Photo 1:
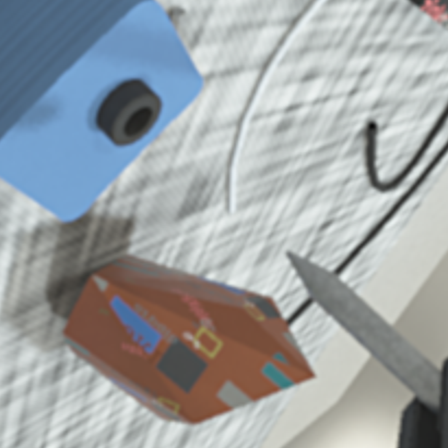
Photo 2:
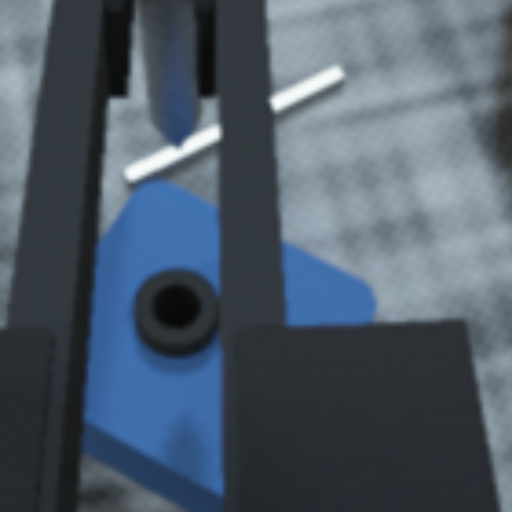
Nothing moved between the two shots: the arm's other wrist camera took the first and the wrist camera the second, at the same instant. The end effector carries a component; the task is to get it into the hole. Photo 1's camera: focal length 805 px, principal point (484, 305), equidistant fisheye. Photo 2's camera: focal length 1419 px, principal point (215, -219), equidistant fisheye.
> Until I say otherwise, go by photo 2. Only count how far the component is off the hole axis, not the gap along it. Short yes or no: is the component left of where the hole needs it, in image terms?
No

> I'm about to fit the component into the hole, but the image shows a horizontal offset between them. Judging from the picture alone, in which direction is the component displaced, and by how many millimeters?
Right, 2.0 mm.

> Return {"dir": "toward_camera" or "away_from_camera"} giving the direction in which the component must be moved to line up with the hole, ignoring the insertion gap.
{"dir": "toward_camera"}
